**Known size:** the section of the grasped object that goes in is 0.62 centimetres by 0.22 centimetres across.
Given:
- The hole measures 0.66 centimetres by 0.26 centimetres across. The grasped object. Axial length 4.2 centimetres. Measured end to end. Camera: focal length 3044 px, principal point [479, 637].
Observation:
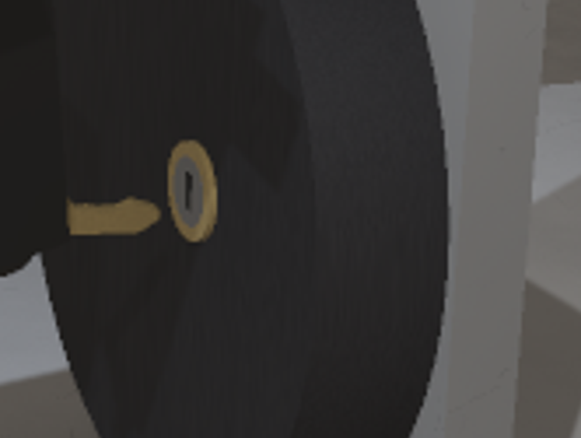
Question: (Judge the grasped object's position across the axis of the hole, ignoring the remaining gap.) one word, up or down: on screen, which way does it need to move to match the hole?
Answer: up

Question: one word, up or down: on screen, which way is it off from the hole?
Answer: down

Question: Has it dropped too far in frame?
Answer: Yes
